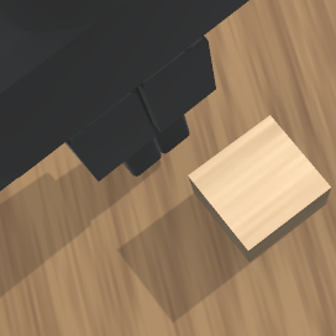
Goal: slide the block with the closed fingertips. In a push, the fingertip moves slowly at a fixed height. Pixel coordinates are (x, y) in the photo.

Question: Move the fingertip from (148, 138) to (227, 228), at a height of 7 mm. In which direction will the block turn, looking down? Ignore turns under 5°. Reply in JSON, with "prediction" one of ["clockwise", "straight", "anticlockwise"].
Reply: {"prediction": "anticlockwise"}
